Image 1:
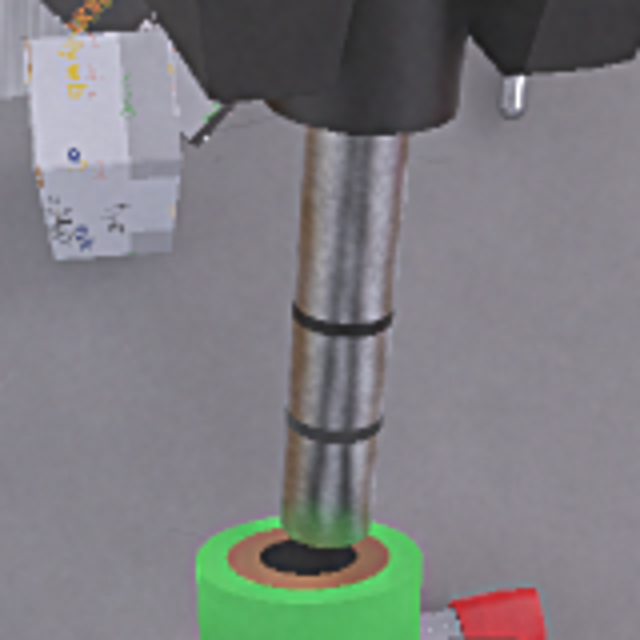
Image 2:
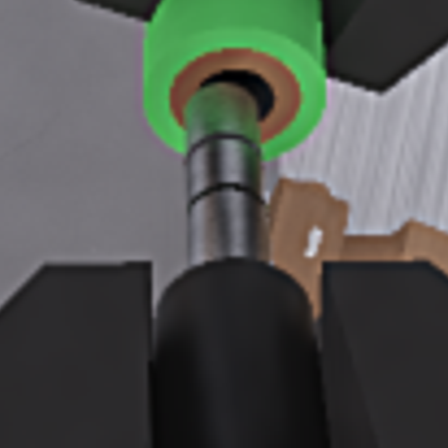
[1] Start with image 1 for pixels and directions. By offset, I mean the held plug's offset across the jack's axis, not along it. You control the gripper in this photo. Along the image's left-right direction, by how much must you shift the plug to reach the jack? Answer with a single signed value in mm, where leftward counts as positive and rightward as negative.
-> +1.1 mm
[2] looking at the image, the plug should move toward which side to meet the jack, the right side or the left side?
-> the left side
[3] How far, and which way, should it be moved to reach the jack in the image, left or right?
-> 1.1 mm left
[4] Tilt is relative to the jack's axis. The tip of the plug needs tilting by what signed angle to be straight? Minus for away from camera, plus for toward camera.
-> +11°
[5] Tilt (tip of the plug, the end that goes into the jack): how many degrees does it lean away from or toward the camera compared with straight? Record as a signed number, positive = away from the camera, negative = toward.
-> 11°
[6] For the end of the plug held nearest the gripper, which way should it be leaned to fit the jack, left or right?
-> left
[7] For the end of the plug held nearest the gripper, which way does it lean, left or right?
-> right
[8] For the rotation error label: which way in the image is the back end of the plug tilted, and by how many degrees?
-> Right, 4°
